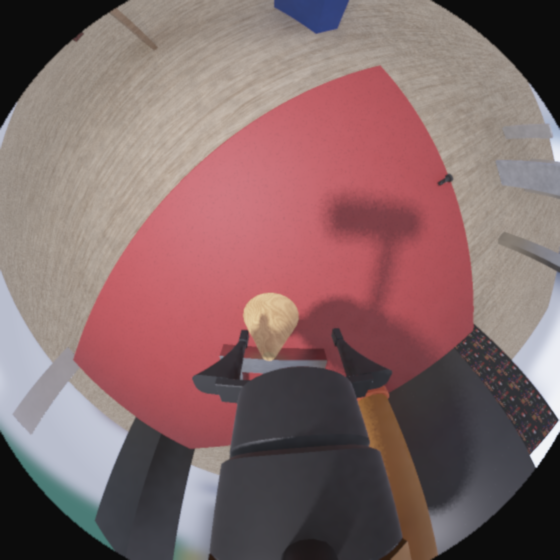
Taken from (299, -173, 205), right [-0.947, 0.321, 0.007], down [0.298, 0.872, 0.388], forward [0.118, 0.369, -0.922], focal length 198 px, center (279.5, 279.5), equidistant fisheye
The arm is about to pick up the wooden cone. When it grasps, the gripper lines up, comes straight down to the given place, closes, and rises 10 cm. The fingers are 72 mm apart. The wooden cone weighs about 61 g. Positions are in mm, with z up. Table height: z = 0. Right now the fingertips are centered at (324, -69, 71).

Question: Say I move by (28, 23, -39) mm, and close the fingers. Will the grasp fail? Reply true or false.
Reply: false

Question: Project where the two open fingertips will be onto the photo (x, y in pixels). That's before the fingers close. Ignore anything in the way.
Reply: (238, 333) and (303, 333)

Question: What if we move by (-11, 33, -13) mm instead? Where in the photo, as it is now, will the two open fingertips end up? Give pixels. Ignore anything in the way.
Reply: (273, 347) and (344, 344)

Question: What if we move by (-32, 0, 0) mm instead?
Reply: (283, 324) and (364, 321)

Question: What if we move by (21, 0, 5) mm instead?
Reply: (227, 342) and (309, 342)

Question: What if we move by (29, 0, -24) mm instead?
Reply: (226, 325) and (298, 325)

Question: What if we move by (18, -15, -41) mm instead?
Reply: (232, 301) and (302, 301)

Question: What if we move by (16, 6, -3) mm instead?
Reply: (235, 340) and (314, 340)

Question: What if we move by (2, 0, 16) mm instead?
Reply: (244, 345) and (333, 344)

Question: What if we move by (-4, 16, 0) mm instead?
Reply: (260, 345) and (338, 343)
